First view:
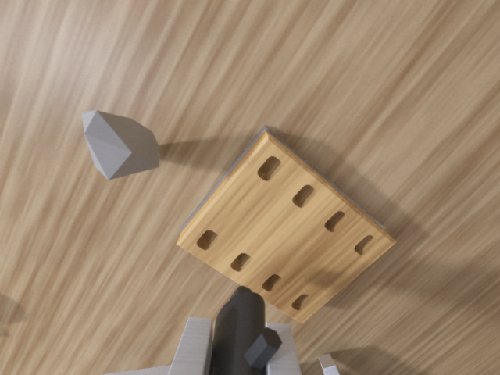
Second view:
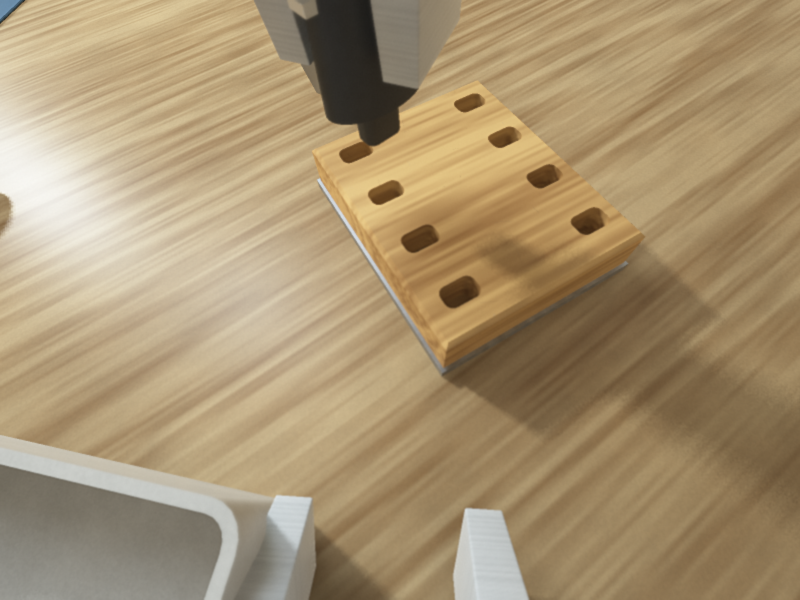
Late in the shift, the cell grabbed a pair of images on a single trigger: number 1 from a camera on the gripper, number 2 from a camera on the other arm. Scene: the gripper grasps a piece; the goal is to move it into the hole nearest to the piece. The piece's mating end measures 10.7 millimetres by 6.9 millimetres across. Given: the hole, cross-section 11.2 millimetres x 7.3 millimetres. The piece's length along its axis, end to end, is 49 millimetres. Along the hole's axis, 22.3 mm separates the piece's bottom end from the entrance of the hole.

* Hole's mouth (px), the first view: (241, 262)
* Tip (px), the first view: (240, 295)
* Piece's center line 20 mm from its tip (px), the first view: (238, 338)
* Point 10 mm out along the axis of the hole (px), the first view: (241, 276)
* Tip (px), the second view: (380, 133)
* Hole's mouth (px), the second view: (386, 192)
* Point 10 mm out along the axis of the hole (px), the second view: (383, 168)
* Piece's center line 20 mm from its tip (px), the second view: (369, 57)
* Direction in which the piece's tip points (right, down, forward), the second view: [0.07, 0.47, 0.88]
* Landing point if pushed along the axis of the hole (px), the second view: (386, 192)
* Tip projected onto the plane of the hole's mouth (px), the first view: (241, 262)

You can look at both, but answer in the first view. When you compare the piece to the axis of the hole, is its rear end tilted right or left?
Left

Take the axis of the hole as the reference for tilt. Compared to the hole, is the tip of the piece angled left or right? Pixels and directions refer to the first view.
Right.

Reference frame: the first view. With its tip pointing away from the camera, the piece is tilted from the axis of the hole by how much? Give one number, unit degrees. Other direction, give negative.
0

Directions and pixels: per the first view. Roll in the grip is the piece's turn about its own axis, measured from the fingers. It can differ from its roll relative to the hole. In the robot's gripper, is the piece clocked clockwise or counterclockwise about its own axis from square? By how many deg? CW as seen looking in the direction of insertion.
26° clockwise

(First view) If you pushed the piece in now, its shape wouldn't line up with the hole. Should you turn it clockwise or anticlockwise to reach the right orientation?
Turn it clockwise.
